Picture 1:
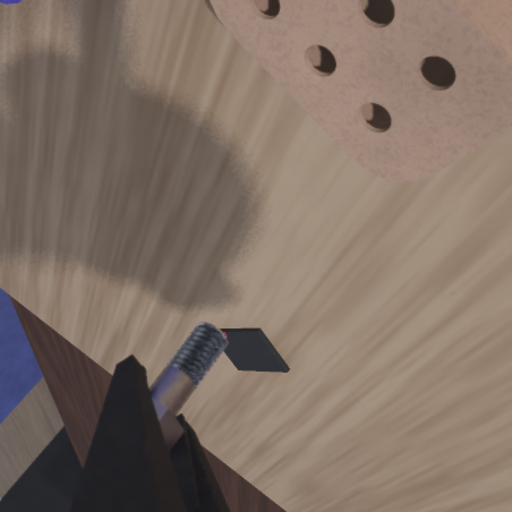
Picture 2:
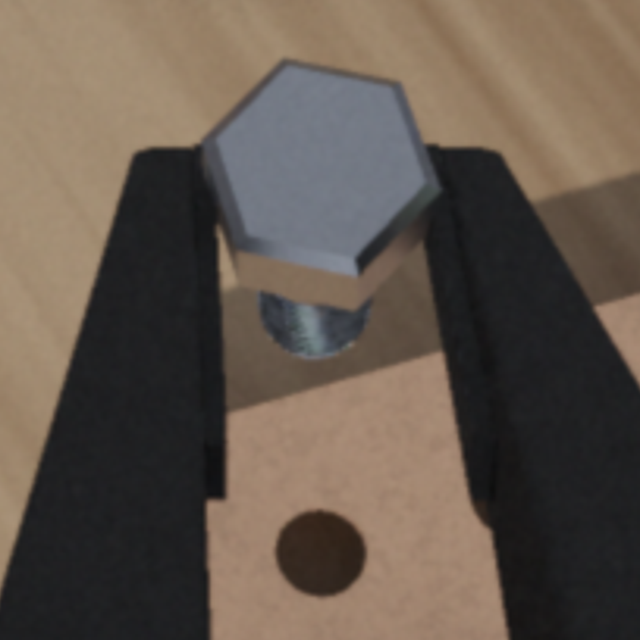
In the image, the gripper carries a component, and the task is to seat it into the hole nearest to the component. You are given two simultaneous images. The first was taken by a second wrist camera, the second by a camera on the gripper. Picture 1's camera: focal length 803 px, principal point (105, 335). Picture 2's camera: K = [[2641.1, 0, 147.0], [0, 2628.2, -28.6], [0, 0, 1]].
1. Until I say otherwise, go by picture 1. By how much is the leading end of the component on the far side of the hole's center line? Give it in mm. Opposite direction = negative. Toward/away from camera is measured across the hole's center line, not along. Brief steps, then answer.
Picture 1: leading end at (213, 334), hole at (374, 117)
Picture 2: leading end at (314, 305), hole at (320, 551)
Let g be the gap along the axis, d the offset away from picture 1's camera, and s the offset to the right in picture 1
s ≈ 2.6 mm
In picture 1 it looks 52.9 mm out along the axis: 0.71 g + 0.71 d - 0.01 s = 52.9
In picture 2 it looks -4.4 mm across the axis (right is positive): -0.69 d - 0.73 s = -4.4
Solving: g = 70.9 mm, d = 3.6 mm
Answer: 3.6
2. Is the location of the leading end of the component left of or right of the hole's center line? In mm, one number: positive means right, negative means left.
2.6
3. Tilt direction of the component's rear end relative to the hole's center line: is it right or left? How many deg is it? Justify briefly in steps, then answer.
Leading end at (213, 334)
20 mm back along its center line: (160, 404)
If it were straight, that would be at (157, 402)
The difference has a component of 3.7 px right
At about 4.95 px/mm, that's 3.7 / 4.95 = 0.7 mm
Its rear end leans asin(0.7 / 20) = 2° that way, so its leading end points left
Answer: 2 deg right
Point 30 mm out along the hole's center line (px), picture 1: (310, 195)
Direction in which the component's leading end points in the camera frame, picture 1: [0.59, -0.72, 0.37]
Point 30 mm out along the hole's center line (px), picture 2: (339, 475)
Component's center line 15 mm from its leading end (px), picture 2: (317, 238)
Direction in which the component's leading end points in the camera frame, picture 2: [0.05, 0.40, 0.91]
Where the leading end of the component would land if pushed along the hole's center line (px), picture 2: (277, 530)
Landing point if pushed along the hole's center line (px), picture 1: (376, 133)
